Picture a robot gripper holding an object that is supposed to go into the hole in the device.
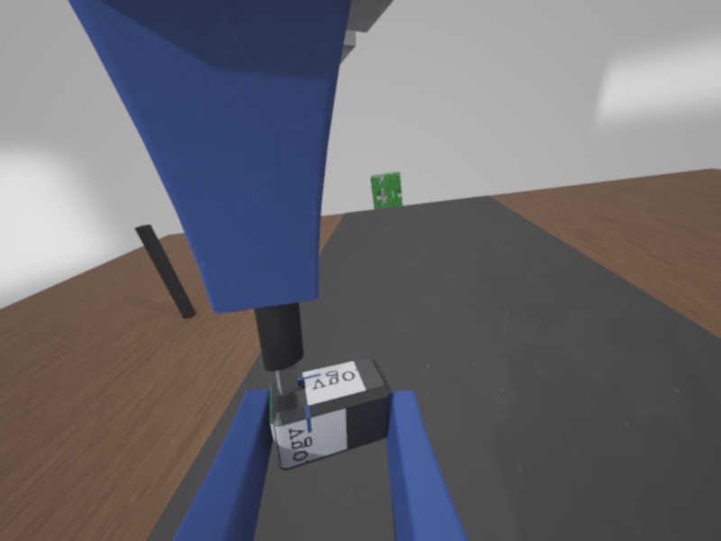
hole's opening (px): [296, 385]
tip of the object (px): [288, 388]
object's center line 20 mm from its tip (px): [278, 313]
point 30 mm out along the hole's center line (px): [281, 267]
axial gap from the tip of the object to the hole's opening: 1.6 mm
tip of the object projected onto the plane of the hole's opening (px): [289, 394]

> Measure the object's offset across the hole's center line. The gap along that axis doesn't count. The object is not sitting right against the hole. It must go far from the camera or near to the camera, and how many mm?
Far from the camera, by 2.2 mm.

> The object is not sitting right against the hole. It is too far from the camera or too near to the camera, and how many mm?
Too near to the camera, by 2.2 mm.

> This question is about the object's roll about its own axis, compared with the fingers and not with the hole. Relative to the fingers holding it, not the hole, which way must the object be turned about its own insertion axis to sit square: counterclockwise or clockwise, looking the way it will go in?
Clockwise

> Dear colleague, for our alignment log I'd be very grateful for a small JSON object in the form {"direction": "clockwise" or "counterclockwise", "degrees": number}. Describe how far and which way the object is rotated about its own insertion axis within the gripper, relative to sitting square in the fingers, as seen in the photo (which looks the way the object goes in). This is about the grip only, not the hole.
{"direction": "counterclockwise", "degrees": 17}

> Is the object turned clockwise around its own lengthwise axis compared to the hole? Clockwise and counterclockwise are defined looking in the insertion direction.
no

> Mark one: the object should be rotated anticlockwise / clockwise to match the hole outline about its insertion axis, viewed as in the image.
clockwise
